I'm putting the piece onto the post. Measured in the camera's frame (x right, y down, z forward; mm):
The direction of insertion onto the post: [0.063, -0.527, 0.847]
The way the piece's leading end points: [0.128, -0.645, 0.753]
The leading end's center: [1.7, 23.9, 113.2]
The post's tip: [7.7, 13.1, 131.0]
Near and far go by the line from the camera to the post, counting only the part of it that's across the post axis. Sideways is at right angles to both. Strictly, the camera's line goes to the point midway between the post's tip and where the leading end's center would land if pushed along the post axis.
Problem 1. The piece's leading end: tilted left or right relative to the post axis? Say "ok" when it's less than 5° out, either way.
ok
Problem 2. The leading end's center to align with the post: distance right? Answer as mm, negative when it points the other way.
5
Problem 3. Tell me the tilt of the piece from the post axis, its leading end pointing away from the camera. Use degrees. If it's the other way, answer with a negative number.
-8.7
